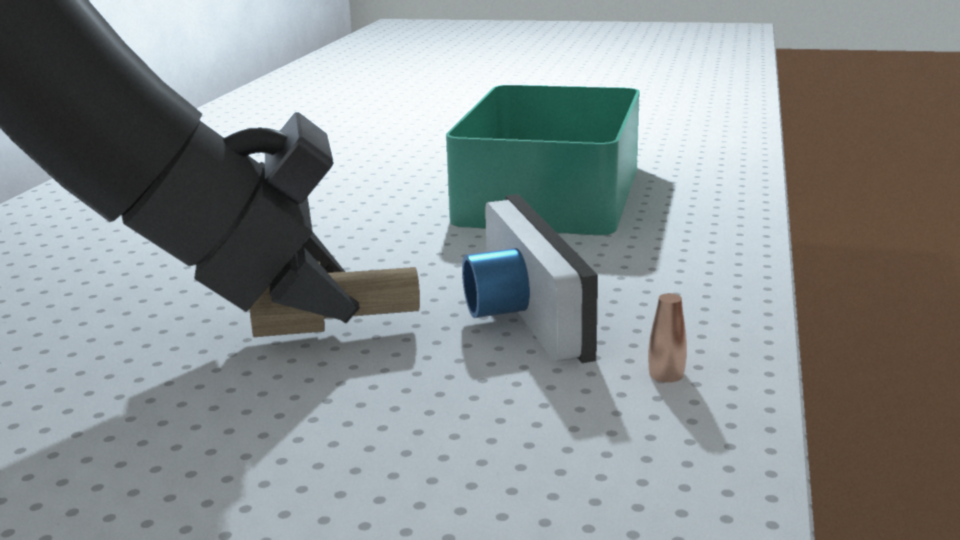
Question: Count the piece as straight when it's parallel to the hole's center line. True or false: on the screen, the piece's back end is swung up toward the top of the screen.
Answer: True
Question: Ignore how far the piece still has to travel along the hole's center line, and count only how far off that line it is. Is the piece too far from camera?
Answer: Yes
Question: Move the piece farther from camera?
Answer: No
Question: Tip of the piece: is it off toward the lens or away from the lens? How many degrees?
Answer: Toward the lens, 2.7°
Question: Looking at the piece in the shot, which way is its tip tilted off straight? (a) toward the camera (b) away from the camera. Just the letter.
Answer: a
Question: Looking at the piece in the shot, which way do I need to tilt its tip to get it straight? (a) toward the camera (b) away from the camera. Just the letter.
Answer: b
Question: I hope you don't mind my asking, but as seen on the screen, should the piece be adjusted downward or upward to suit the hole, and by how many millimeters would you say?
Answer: Downward, 3.0 mm
